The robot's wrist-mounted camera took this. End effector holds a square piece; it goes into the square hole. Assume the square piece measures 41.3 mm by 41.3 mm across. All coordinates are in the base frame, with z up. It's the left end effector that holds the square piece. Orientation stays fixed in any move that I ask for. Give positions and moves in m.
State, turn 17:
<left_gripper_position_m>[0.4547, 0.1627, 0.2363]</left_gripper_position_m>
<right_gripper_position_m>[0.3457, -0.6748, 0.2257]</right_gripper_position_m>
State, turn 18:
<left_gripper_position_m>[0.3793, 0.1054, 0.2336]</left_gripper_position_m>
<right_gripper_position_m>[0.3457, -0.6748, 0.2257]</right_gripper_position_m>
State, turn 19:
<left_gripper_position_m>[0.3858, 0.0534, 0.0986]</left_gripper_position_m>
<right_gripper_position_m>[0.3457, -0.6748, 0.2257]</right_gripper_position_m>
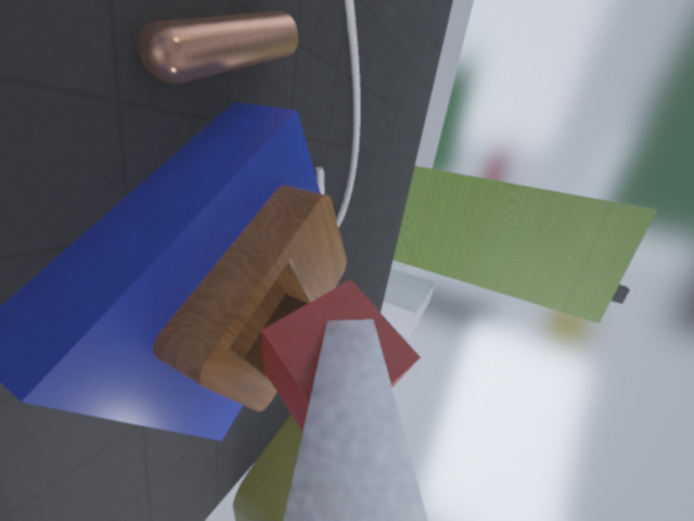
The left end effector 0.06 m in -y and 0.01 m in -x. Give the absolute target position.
[0.3758, -0.0066, 0.0986]
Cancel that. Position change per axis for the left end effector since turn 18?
[0.0065, -0.0520, -0.1350]
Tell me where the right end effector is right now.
[0.3457, -0.6748, 0.2257]
